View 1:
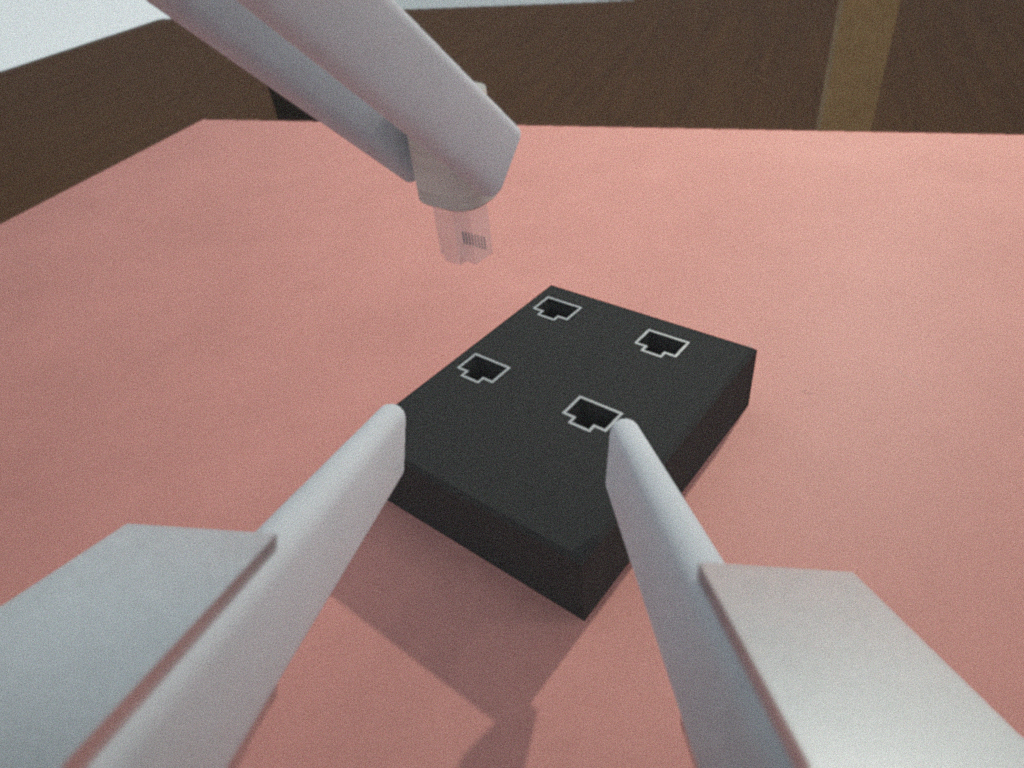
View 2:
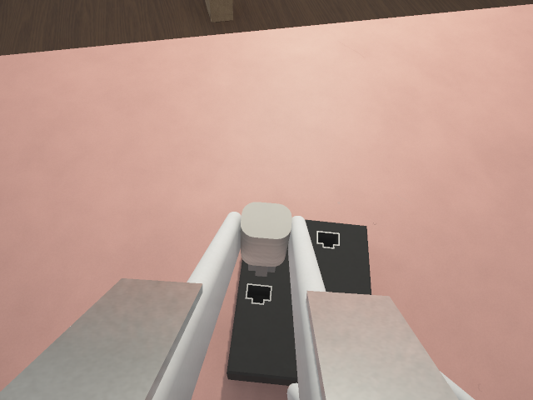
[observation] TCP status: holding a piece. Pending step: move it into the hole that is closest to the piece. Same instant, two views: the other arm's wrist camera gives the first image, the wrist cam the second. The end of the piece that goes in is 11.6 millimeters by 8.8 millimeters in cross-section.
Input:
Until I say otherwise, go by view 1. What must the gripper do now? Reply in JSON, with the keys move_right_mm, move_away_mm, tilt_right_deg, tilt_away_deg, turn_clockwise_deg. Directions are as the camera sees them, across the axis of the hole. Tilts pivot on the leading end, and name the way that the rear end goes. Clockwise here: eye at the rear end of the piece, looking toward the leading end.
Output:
{"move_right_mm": -0.1, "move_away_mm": 0.1, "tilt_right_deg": 0, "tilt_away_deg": 0, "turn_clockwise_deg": 1}
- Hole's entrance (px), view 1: x=483, y=367
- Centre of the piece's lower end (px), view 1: x=466, y=254
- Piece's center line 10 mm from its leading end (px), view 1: x=461, y=216
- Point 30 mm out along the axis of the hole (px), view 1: x=469, y=274
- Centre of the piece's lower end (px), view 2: x=261, y=264
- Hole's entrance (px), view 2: x=258, y=292
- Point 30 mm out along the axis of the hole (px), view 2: x=261, y=269
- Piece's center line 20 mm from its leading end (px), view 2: x=263, y=244
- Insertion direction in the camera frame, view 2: [-0.06, 0.55, 0.83]
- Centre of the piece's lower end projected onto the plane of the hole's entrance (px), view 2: x=259, y=292
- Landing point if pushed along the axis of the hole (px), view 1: x=483, y=367
